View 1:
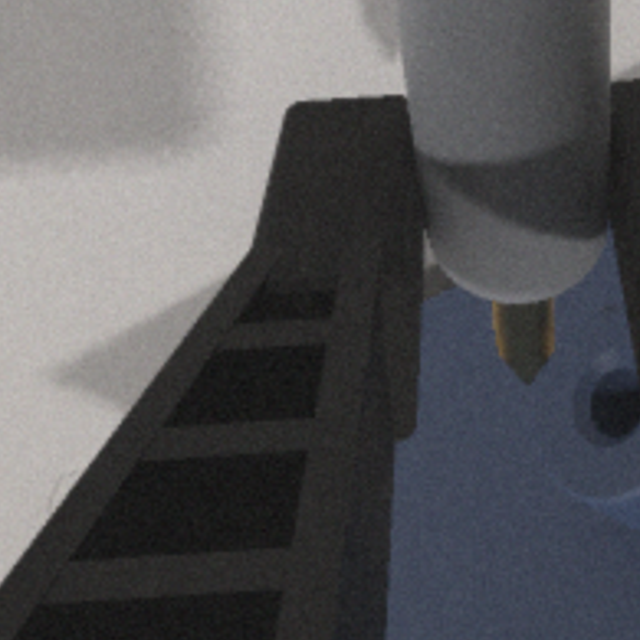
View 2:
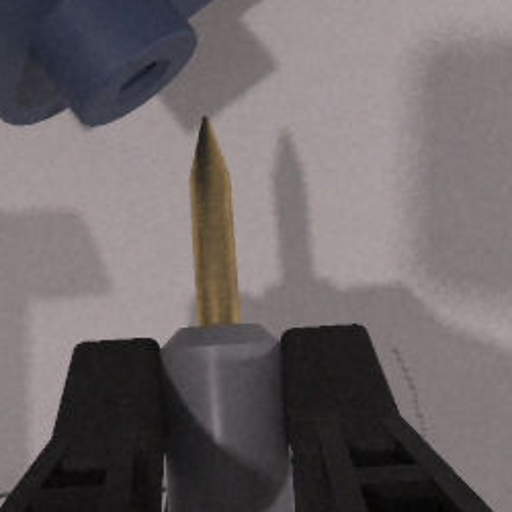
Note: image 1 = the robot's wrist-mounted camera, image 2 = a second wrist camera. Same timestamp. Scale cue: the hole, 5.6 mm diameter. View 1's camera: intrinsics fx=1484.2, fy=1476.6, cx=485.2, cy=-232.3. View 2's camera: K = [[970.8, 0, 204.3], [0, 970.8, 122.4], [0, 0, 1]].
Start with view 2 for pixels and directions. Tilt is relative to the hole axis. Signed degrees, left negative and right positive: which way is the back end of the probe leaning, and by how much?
-34°
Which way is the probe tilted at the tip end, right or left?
Right
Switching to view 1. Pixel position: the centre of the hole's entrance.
(611, 397)
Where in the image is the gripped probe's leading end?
(527, 381)
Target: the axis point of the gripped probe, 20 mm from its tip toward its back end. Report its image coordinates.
(519, 249)
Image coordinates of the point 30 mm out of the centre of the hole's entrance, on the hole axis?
(372, 256)
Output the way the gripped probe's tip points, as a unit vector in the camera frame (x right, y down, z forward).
[0.05, 0.74, 0.67]
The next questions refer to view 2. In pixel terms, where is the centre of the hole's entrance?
(142, 81)
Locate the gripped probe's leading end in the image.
(205, 117)
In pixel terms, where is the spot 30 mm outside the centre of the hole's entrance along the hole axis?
(317, 301)
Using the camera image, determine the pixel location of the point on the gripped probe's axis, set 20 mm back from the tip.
(217, 305)
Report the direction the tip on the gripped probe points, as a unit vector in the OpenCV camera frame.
[-0.06, -0.97, 0.24]
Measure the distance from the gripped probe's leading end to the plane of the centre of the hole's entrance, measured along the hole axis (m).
0.0075
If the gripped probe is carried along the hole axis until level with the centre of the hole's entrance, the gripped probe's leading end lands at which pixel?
(163, 65)
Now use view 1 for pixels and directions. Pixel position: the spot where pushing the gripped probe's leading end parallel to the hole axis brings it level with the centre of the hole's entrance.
(582, 412)
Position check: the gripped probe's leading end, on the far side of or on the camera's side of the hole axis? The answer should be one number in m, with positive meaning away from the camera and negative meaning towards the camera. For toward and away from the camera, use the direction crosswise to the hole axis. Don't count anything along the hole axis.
+0.0020
